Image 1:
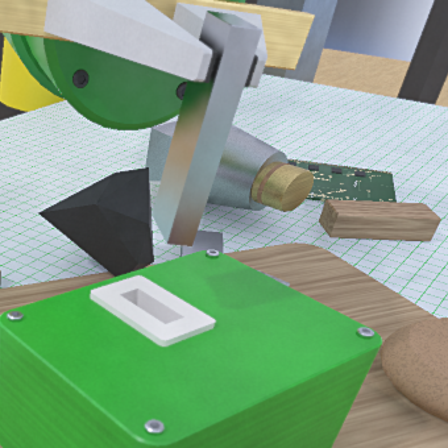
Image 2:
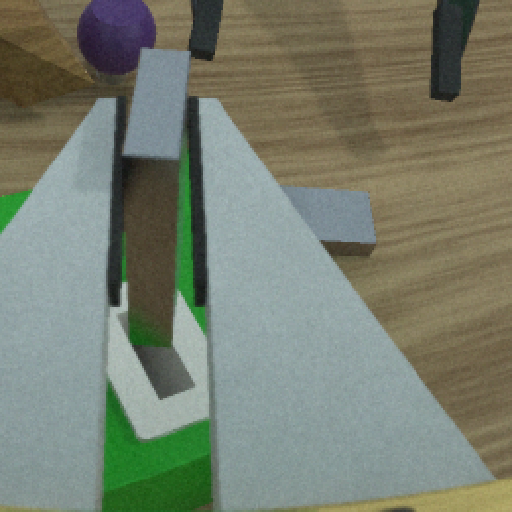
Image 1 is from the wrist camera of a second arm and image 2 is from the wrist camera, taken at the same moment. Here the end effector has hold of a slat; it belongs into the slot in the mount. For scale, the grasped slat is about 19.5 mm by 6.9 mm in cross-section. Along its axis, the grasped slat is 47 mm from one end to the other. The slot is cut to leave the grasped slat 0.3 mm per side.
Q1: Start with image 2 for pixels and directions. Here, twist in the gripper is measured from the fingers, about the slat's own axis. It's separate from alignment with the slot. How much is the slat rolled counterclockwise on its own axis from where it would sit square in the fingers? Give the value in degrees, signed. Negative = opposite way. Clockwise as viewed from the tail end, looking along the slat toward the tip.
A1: -6
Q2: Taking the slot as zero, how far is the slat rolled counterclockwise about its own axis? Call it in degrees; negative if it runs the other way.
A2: -30
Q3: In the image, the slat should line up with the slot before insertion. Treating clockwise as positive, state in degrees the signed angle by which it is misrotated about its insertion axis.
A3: +30°
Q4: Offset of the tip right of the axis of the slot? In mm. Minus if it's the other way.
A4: -1.8
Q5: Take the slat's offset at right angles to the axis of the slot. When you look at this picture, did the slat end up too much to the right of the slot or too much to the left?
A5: left
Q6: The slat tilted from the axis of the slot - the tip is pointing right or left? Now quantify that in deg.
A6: Right, 6 deg
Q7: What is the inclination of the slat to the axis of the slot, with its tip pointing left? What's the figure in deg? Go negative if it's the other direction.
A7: -6
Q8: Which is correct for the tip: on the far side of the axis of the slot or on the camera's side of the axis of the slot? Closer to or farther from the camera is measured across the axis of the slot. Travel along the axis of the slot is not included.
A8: Camera's side
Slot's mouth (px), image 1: x=151, y=305
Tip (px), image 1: x=170, y=230
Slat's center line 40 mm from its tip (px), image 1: x=221, y=58
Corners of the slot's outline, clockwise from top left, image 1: x=119, y=294, x=138, y=288, x=184, y=317, x=165, y=324
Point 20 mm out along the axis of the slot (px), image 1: x=163, y=238
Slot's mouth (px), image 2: x=155, y=350
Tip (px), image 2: x=157, y=296
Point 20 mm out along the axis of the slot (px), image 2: x=167, y=298
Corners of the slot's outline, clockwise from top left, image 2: x=115, y=314, x=151, y=303, x=196, y=386, x=159, y=400
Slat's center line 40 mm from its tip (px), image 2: x=158, y=138
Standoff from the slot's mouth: 21.8 mm
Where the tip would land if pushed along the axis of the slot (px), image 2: x=144, y=353
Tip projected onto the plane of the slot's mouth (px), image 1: x=156, y=303
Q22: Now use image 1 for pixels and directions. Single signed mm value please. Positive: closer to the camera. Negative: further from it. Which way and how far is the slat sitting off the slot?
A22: -1.6
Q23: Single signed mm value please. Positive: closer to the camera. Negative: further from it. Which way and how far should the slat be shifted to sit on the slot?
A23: 1.6
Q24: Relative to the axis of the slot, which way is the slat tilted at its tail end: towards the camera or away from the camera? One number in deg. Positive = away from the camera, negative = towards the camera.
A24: 2
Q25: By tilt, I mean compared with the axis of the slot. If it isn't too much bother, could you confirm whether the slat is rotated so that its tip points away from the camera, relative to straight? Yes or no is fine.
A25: No
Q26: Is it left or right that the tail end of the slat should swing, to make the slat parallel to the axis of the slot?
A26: Left
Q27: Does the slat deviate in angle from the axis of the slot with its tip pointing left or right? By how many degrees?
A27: Left, 6 deg
